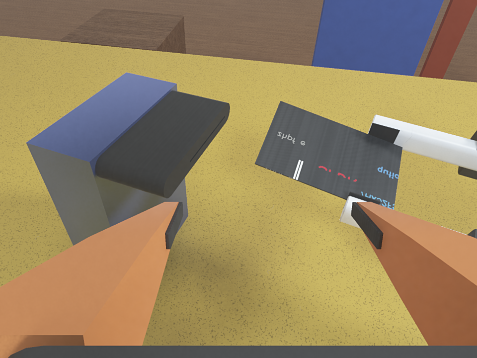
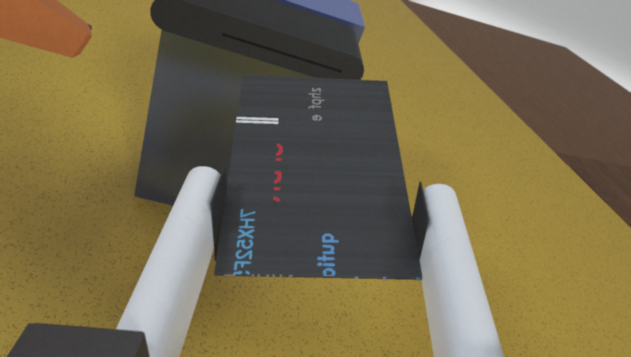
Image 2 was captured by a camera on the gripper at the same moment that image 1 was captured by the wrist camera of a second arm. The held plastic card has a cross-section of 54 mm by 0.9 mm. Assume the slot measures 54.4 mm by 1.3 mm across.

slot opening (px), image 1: (208, 137)
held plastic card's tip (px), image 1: (268, 130)
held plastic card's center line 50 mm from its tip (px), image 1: (343, 159)
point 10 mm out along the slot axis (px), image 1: (223, 140)
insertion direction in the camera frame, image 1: [-0.93, -0.26, 0.24]
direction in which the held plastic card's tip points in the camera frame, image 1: [-0.93, -0.37, 0.05]
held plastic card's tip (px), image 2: (315, 78)
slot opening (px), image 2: (283, 53)
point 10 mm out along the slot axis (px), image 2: (282, 62)
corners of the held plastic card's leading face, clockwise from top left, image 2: (246, 74), (383, 80), (383, 82), (246, 76)
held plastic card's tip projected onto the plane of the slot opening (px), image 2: (314, 44)
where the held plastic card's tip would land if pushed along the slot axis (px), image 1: (215, 117)

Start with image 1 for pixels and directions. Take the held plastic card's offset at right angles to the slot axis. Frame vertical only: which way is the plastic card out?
Toward the top

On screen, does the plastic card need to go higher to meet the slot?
No

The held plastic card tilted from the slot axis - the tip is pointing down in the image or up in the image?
up

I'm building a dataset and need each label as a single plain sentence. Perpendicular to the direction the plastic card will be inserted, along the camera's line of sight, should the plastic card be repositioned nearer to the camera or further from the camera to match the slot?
It should be repositioned nearer to the camera.

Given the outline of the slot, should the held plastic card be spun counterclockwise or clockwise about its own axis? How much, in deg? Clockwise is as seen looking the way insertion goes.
clockwise, 15 deg

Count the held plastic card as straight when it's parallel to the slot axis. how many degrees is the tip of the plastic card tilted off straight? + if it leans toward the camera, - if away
+10°

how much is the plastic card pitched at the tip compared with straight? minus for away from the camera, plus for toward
+10°

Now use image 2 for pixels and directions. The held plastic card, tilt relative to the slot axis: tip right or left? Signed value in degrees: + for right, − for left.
-1
